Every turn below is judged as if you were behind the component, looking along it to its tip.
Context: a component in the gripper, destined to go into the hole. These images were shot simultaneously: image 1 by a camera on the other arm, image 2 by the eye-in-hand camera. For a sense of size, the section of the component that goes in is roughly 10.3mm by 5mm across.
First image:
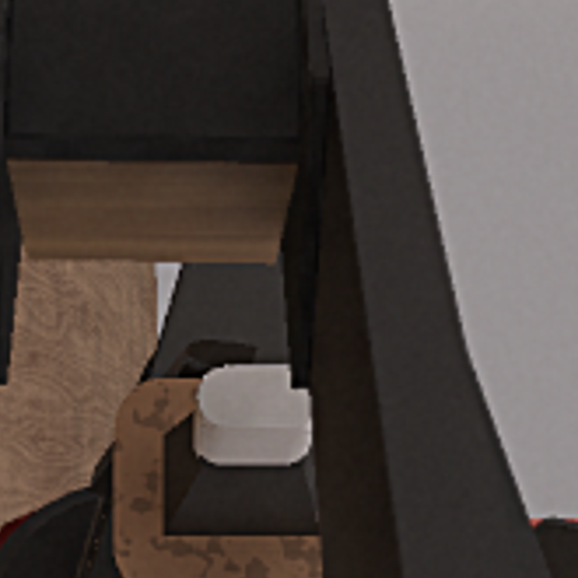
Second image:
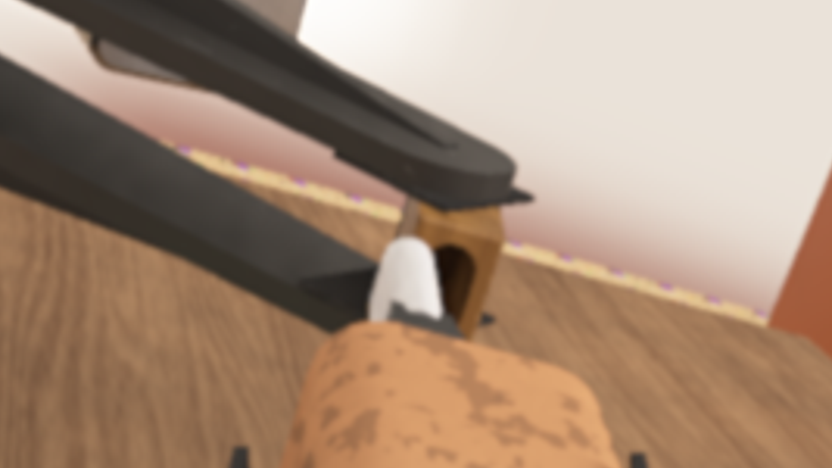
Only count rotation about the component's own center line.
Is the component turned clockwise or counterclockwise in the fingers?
clockwise
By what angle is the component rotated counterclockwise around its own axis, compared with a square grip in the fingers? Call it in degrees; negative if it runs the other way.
-16.2
